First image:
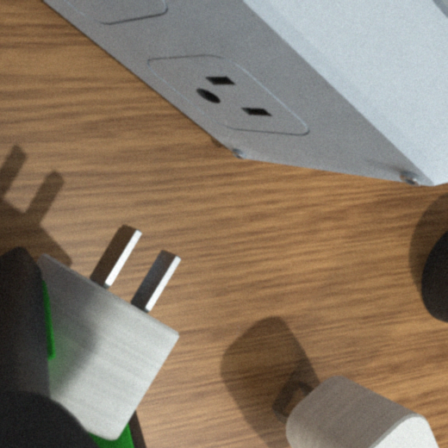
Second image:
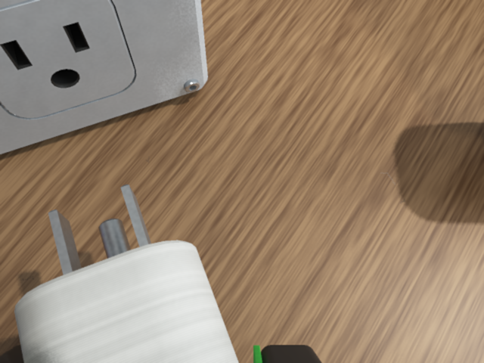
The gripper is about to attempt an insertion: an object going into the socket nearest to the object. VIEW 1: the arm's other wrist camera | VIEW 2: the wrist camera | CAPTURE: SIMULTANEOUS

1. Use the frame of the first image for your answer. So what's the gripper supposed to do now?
It's lined up and straight, so push it straight in.
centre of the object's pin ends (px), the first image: (140, 235)
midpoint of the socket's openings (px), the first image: (223, 96)
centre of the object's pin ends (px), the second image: (101, 212)
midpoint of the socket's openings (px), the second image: (56, 62)
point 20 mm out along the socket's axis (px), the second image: (77, 136)
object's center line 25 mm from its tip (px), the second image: (139, 342)
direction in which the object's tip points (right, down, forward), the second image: [-0.37, -0.85, 0.37]
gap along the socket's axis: 37.9 mm
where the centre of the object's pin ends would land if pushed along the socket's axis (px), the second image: (58, 62)
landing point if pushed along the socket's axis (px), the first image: (224, 97)
